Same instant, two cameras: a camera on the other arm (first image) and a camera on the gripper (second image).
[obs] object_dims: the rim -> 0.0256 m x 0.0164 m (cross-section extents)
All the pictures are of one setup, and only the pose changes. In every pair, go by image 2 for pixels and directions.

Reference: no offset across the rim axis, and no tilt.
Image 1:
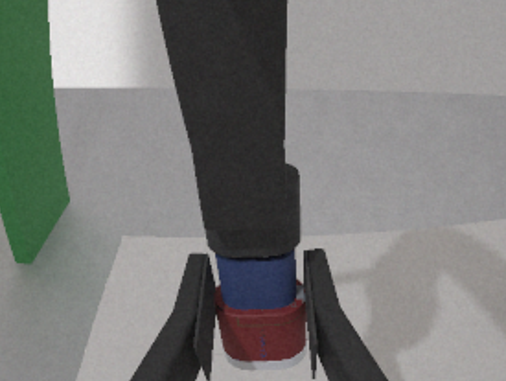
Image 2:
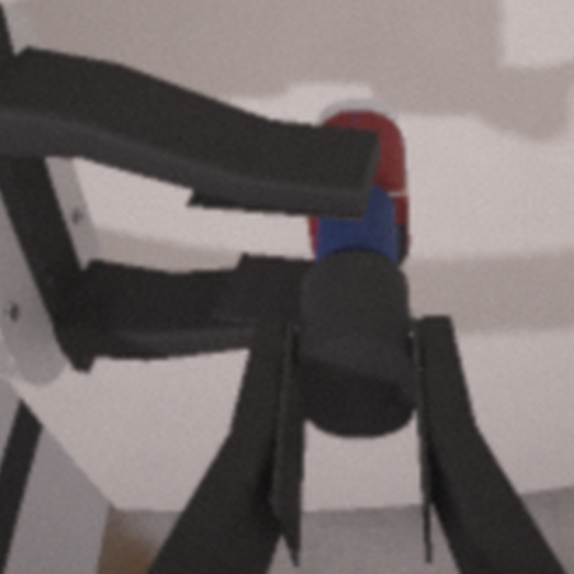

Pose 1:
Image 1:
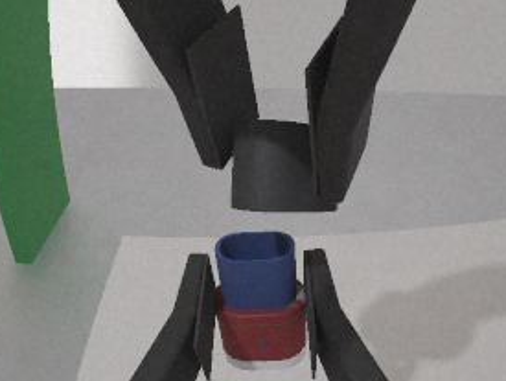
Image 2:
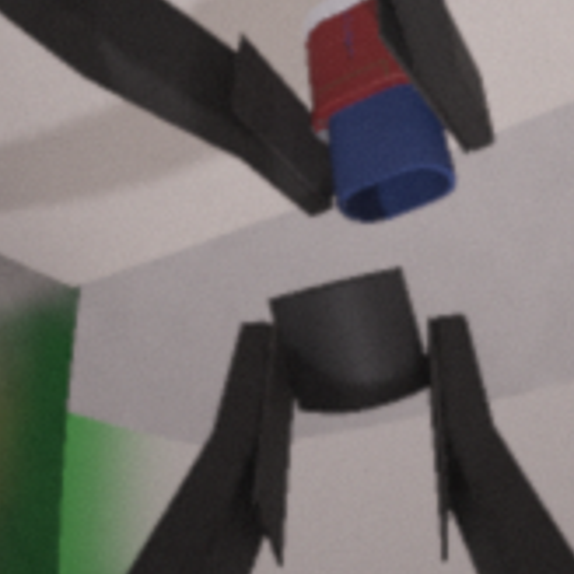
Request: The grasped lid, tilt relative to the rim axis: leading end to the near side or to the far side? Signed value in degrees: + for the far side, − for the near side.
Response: -26.7

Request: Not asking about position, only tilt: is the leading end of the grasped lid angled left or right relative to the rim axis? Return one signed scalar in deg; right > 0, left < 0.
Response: -6.6

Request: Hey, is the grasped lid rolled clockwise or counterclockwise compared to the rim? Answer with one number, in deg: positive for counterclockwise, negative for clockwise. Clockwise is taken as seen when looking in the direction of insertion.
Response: 33.2
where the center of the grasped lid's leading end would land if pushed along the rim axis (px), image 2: [320, 185]
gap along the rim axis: 21 mm

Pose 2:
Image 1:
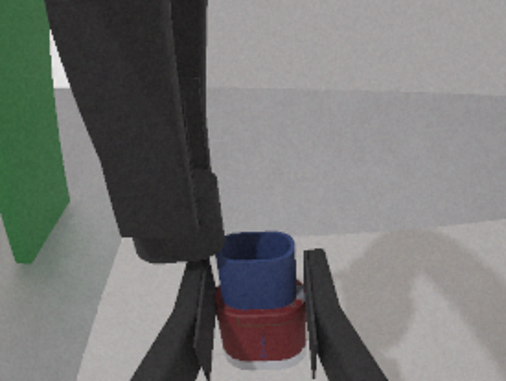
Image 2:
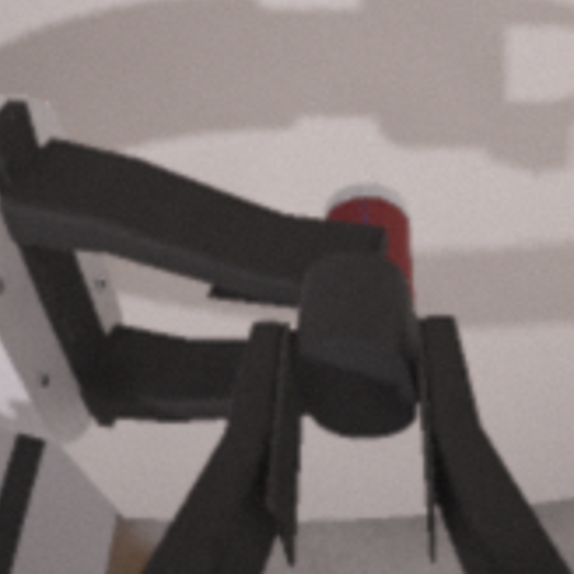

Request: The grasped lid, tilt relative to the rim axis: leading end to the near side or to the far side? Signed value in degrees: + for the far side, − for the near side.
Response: -0.2

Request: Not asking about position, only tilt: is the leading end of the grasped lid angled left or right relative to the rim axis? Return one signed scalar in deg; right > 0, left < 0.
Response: 2.1

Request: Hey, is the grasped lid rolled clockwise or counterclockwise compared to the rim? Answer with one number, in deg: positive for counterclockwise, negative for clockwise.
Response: 8.7
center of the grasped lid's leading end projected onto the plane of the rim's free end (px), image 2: [361, 301]
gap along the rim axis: 1 mm
